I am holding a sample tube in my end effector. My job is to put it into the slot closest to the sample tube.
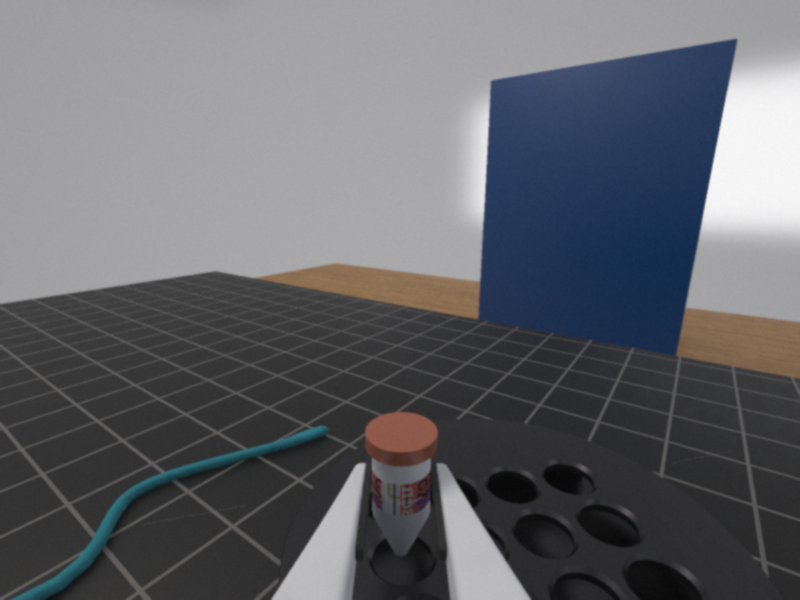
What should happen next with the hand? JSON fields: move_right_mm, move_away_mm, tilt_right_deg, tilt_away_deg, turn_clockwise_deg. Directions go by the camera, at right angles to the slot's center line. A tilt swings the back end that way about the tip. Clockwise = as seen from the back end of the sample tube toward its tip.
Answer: {"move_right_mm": 0.8, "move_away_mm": 0.8, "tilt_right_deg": 0, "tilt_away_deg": 0, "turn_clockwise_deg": 0}
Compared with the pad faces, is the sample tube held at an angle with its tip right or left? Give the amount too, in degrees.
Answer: 0 deg
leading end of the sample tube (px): (400, 550)
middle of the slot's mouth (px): (402, 554)
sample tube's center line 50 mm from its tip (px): (401, 440)
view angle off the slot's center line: 44 deg
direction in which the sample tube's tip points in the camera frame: [0.00, 0.96, 0.27]
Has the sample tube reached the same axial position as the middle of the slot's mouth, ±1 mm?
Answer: no
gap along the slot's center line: 3 mm
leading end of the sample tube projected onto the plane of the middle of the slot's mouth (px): (400, 556)
